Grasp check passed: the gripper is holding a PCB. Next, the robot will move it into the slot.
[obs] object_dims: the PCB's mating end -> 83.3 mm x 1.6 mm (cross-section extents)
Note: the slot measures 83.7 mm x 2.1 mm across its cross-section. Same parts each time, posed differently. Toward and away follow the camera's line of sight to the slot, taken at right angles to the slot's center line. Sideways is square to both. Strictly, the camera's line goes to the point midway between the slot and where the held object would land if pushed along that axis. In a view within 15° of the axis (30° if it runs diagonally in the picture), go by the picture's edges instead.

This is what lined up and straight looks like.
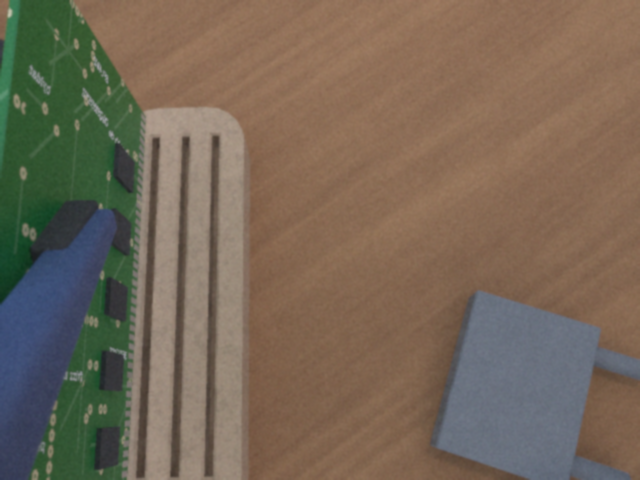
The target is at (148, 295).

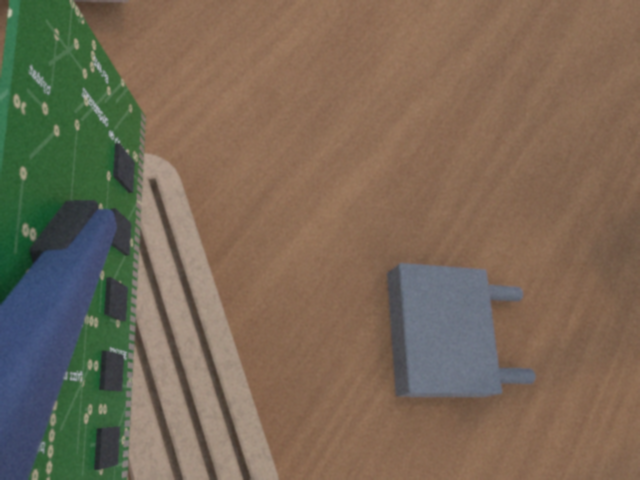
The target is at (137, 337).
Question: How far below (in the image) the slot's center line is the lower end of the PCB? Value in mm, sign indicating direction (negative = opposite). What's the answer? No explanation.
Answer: -7

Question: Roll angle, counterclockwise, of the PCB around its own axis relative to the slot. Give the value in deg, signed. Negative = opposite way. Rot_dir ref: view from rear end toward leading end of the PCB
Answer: -19

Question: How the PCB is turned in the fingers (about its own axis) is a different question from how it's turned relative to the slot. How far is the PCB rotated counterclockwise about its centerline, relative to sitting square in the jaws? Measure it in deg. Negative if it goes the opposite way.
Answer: 0

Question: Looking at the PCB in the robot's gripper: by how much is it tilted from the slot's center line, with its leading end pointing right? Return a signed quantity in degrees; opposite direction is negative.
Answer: 19

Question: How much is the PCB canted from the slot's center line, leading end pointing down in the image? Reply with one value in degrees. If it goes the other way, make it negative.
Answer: -6
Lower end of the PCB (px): (134, 286)
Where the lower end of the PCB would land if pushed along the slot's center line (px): (129, 308)
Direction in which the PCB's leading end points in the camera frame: [0.02, 0.26, 0.97]

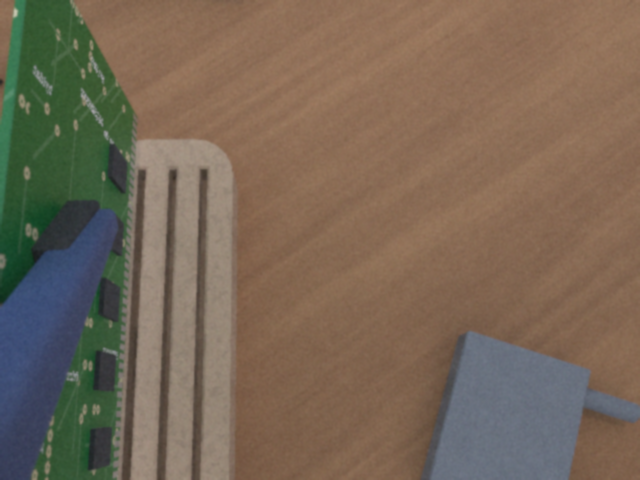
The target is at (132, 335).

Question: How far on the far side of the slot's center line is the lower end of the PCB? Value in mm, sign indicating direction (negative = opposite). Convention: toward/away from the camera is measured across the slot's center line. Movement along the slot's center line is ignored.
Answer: 5

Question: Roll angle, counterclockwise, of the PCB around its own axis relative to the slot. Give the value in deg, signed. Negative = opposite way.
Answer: 0

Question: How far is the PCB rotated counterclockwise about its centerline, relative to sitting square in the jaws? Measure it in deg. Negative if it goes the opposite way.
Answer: 0

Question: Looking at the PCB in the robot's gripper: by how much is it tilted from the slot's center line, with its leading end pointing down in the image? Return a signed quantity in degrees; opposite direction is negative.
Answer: 0

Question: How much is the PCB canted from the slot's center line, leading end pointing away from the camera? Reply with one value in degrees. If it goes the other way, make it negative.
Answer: 0
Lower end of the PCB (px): (124, 287)
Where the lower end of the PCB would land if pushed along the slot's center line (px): (135, 294)
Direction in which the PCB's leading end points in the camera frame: [-0.03, 0.26, 0.97]

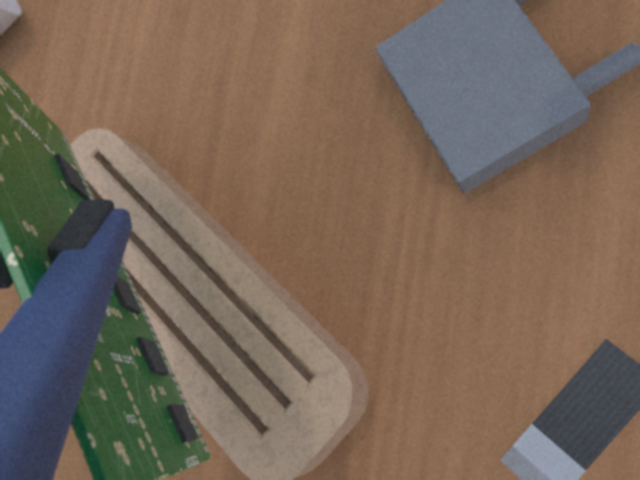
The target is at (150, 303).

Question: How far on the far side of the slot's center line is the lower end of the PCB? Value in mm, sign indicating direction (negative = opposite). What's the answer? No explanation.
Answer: -1

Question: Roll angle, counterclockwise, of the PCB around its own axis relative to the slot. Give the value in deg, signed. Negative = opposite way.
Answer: -18

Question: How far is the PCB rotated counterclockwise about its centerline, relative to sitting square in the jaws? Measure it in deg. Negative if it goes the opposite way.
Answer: 26

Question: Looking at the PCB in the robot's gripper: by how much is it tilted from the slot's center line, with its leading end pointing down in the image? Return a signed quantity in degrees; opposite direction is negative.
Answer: 7

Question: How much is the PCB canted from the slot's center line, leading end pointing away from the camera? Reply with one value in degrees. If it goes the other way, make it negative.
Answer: 18
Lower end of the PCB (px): (130, 286)
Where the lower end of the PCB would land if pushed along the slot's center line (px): (156, 291)
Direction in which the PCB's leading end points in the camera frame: [0.02, 0.26, 0.97]
